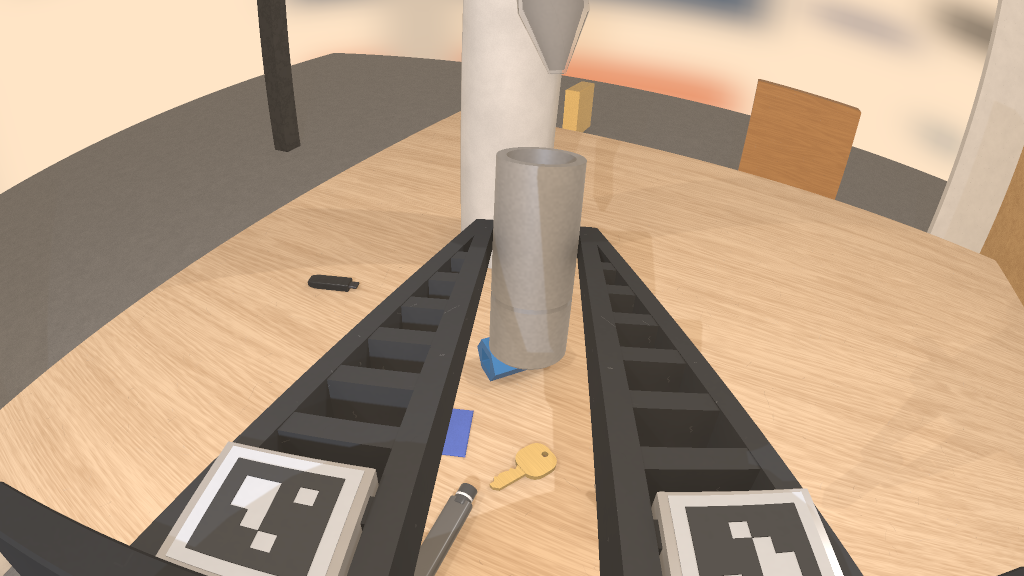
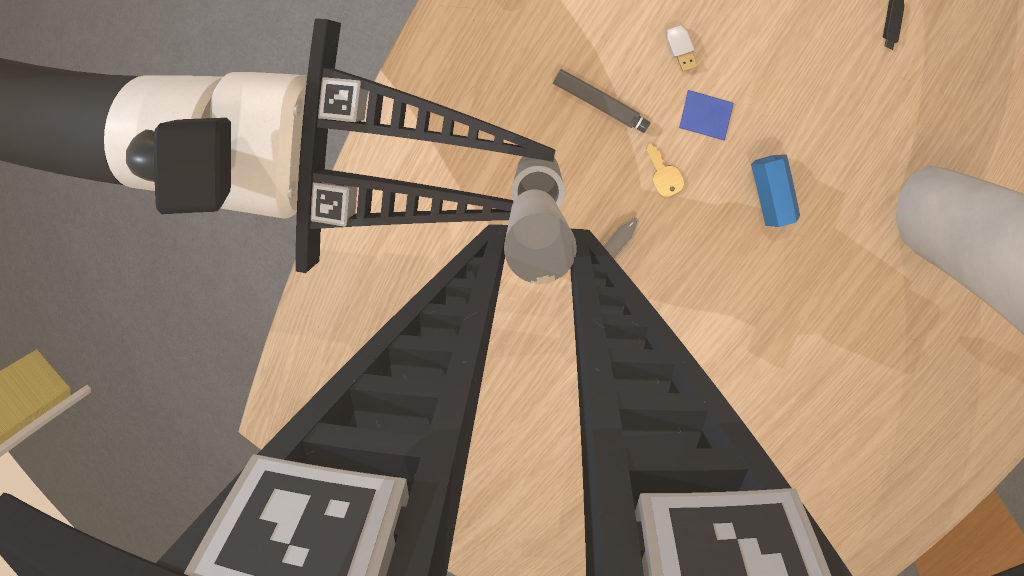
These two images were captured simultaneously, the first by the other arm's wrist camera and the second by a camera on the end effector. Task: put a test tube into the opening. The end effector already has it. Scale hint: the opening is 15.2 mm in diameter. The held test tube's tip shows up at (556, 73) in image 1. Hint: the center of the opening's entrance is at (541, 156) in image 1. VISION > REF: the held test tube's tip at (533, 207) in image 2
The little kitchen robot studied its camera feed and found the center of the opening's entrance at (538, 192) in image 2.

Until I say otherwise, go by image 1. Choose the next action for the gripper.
Swing the test tube's rear end 7° to the right, pivoting on its leading end. Move the test tube 2.0 mm to the left and 1.1 mm away from the viewer. Then push it straight in.
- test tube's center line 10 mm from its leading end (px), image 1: (554, 26)
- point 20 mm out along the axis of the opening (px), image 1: (547, 63)
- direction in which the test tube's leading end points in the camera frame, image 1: [0.06, 0.89, 0.44]
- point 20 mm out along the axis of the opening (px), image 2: (538, 204)
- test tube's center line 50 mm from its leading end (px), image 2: (537, 232)
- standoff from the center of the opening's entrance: 18.1 mm
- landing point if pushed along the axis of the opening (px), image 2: (534, 196)
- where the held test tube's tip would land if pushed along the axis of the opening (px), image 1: (550, 157)

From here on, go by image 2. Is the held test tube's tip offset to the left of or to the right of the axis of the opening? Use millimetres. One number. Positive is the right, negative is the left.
-1.5
